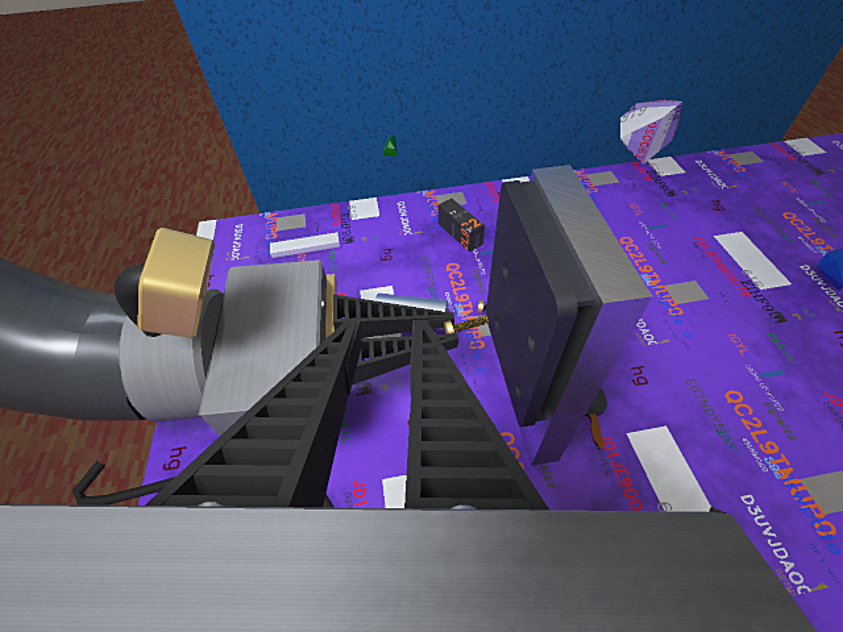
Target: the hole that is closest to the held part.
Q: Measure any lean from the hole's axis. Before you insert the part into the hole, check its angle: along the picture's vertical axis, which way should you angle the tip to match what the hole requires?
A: Down
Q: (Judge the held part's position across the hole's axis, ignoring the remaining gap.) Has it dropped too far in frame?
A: No
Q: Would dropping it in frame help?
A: Yes
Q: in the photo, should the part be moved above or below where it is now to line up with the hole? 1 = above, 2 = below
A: 2
